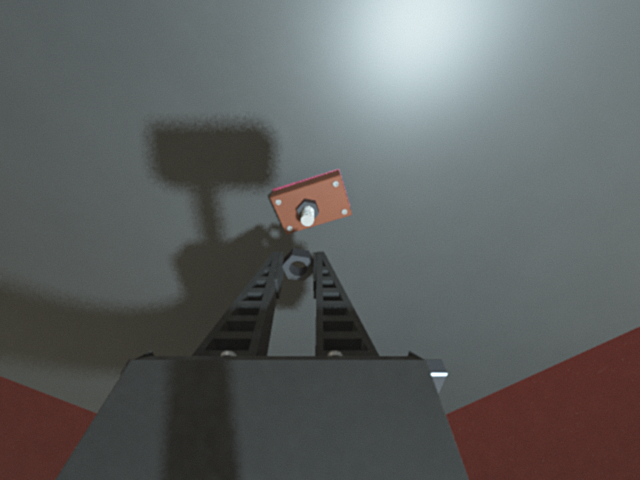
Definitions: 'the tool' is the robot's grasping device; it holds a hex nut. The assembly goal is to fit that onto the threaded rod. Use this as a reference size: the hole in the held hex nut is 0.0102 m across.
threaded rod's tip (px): (307, 220)
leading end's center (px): (299, 260)
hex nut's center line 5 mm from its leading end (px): (298, 265)
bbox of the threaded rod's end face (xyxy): [301, 215, 313, 226]
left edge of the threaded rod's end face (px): (301, 220)
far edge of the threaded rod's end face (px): (306, 226)
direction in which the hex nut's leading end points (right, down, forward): [0.00, -0.47, 0.88]
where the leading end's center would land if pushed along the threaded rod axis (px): (303, 220)

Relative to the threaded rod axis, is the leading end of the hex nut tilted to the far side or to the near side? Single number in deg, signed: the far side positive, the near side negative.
2
